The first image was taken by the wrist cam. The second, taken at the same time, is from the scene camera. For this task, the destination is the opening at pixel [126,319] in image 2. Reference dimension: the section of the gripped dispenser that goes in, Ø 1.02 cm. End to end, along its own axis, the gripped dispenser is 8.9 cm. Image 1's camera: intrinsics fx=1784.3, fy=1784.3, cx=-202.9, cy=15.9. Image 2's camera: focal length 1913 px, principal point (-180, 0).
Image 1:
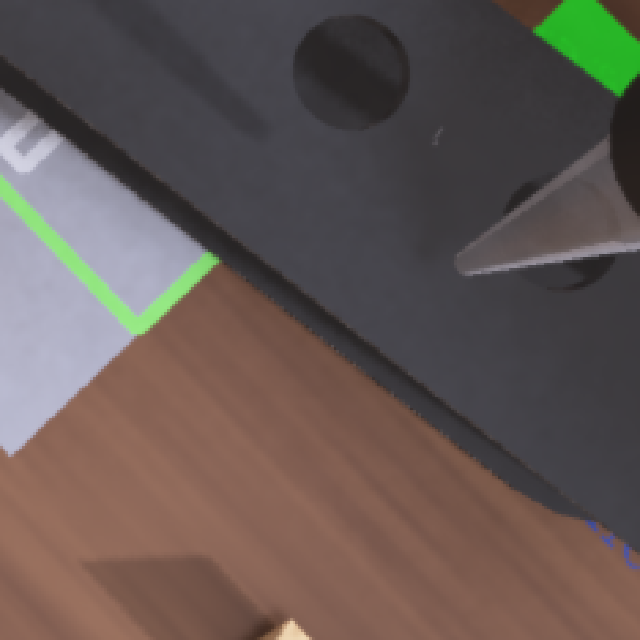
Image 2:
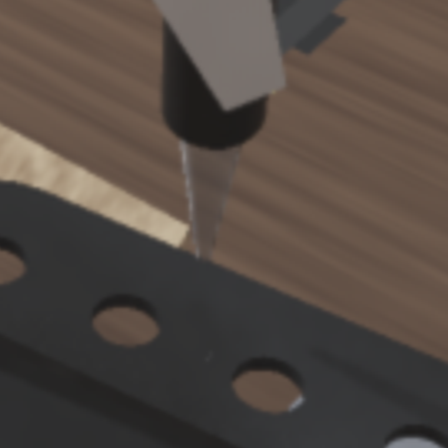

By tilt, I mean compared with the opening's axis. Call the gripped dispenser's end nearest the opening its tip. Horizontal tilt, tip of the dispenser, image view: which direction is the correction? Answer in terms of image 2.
Left
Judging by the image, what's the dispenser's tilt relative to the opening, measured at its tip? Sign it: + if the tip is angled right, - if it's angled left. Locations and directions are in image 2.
2°
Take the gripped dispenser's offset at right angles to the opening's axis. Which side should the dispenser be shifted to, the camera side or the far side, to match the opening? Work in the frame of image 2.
The camera side, 5.7 mm.
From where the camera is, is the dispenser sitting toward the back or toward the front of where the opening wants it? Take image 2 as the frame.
back
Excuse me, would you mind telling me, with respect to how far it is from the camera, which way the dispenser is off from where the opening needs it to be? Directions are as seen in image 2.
Too far from the camera
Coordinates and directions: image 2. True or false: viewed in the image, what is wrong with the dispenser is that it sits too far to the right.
True
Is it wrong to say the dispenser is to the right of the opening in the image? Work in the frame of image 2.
No
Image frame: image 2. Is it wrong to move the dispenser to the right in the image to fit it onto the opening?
Yes
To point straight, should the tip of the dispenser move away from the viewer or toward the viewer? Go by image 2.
toward
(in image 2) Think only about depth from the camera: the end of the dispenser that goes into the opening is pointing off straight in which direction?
Away from the camera
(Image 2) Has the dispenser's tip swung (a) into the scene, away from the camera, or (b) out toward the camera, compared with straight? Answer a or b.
a
